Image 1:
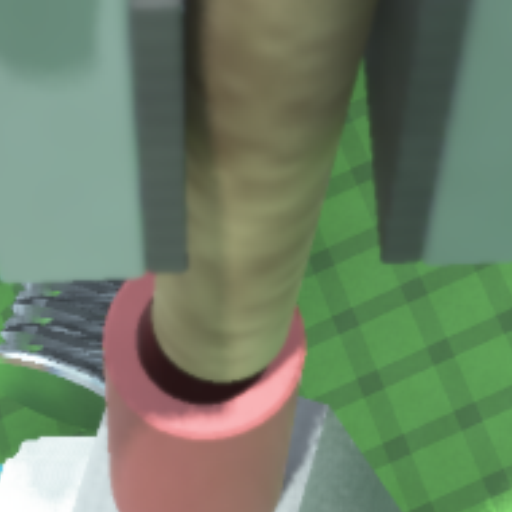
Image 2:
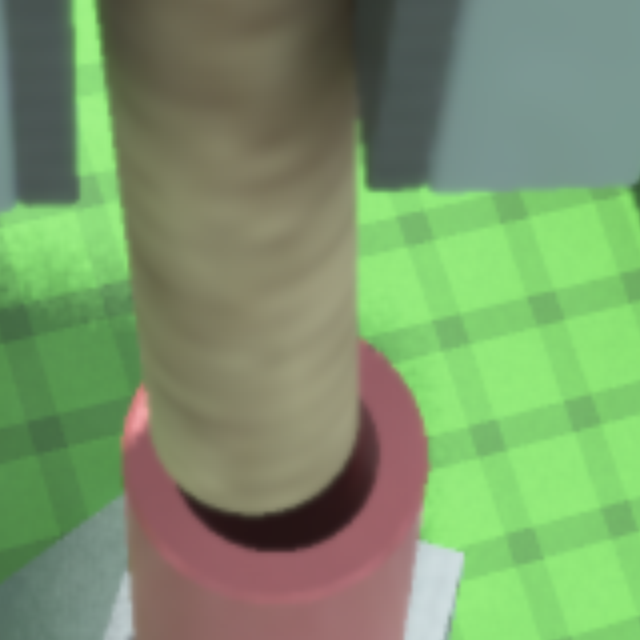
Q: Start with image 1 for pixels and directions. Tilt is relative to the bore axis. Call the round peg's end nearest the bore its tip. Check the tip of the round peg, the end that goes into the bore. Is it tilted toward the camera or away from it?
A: Away from it
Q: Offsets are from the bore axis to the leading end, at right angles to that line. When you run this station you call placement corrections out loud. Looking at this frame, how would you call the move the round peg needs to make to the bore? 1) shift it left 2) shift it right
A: 1
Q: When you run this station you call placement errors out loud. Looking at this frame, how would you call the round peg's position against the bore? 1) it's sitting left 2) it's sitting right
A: 2
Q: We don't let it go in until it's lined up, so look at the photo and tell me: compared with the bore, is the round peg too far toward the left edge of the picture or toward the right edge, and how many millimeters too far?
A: Toward the right edge, 1.1 mm
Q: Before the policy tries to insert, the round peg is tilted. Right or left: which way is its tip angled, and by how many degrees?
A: Left, 2.0 degrees
